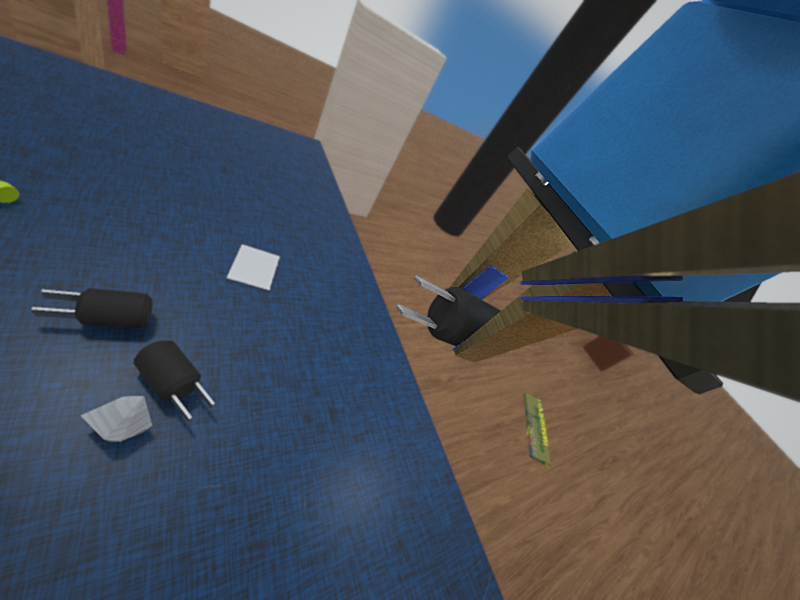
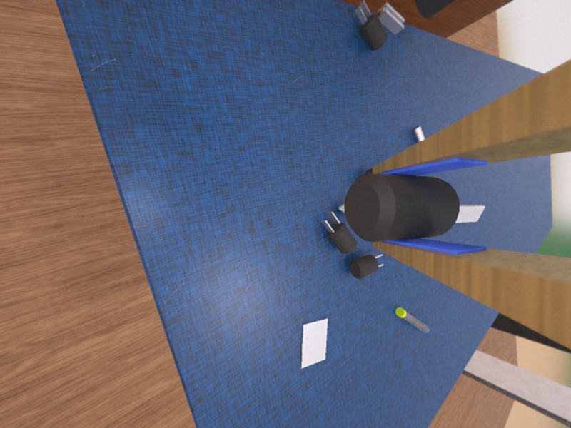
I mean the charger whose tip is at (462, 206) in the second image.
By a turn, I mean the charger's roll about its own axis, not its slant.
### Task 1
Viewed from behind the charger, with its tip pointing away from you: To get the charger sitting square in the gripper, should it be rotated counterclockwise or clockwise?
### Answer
counterclockwise
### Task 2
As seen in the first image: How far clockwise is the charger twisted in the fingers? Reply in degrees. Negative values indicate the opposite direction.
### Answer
-24
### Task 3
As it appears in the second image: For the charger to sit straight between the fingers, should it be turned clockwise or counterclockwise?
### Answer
counterclockwise
